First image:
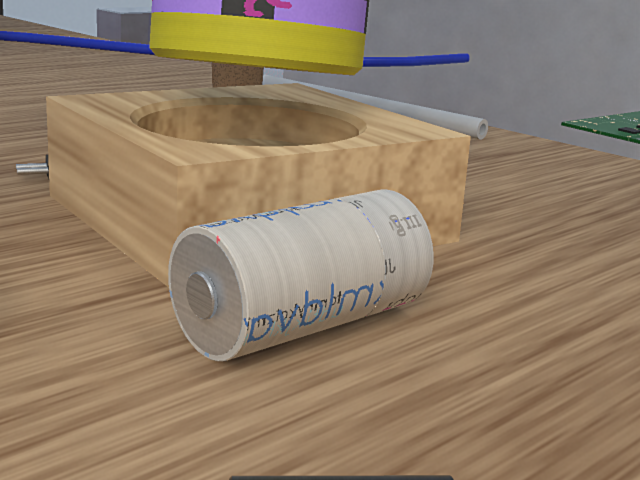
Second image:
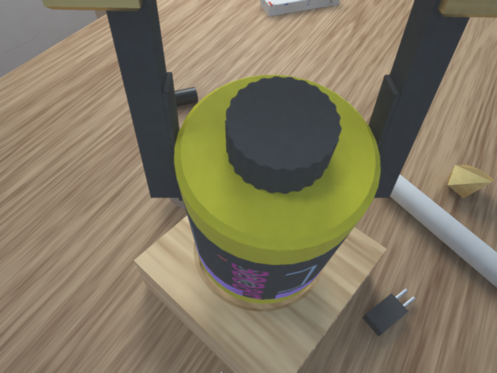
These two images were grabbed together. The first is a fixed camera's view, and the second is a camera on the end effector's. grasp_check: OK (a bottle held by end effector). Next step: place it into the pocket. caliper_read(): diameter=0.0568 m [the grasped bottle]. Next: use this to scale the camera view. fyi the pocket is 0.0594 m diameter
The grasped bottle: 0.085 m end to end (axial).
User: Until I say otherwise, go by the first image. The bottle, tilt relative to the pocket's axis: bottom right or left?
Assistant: Left
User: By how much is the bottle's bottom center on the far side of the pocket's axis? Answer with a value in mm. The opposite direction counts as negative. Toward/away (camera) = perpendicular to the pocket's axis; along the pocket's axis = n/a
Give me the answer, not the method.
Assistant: +3.6
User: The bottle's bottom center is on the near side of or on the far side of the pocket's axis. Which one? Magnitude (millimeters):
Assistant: 3.6 mm to the far side
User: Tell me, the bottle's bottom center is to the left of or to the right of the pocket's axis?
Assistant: Right
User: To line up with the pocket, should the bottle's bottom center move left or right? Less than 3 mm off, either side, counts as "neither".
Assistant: neither
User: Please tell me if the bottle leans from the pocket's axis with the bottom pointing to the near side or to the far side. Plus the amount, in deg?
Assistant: 8.9° to the near side
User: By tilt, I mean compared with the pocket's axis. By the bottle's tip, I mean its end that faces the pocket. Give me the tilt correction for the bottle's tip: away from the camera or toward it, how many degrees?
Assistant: Away from the camera, 8.9°
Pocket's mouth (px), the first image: [249, 119]
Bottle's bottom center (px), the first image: [256, 66]
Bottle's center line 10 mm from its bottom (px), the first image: [259, 28]
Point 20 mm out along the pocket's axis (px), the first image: [252, 43]
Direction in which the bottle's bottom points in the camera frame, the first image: [-0.09, 0.98, 0.17]
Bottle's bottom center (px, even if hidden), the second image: [261, 238]
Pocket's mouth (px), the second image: [260, 245]
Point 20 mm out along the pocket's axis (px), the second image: [262, 223]
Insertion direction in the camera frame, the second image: [-0.03, 0.60, 0.80]
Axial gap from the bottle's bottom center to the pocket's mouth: 13.7 mm
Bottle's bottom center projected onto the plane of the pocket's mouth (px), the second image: [260, 252]
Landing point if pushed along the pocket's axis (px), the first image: [254, 116]
